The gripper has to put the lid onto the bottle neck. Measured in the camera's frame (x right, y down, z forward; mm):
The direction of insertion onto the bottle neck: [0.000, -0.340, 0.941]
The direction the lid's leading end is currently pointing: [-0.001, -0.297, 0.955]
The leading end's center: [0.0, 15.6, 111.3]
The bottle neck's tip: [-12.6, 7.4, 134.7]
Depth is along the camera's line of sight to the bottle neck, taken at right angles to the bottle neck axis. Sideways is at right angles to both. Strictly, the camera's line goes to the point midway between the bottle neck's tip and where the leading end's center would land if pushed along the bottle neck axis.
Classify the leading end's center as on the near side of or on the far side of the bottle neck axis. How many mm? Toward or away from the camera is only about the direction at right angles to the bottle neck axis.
1.8 mm to the near side
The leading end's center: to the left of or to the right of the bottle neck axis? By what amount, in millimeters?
12.5 mm right
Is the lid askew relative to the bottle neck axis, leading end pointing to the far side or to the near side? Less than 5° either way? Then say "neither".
neither
